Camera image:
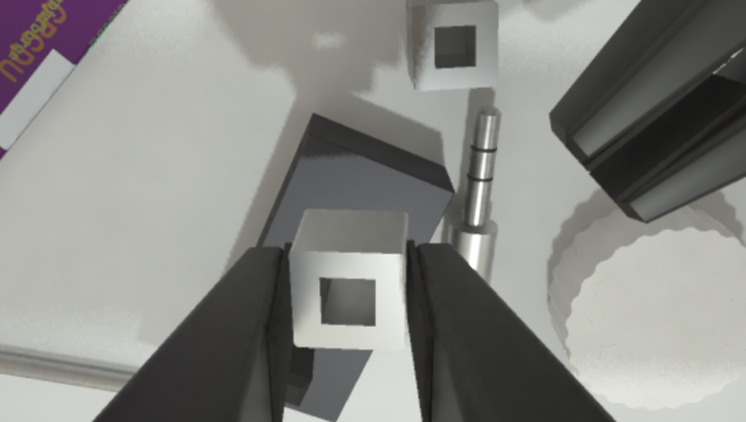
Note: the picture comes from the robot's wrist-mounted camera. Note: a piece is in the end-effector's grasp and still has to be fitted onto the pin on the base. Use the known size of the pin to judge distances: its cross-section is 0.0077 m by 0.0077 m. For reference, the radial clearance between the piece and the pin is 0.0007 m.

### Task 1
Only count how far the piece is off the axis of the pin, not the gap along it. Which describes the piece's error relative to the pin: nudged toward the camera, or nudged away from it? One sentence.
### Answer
It's nudged toward the camera.

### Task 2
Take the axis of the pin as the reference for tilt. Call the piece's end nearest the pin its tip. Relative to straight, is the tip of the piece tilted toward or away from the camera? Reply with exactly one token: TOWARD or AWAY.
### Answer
TOWARD

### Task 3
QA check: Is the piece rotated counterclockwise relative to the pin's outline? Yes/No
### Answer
Yes

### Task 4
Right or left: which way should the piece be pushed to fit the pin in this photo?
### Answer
It should be pushed to the left.

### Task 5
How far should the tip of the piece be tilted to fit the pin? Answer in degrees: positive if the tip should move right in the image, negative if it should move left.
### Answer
-6°
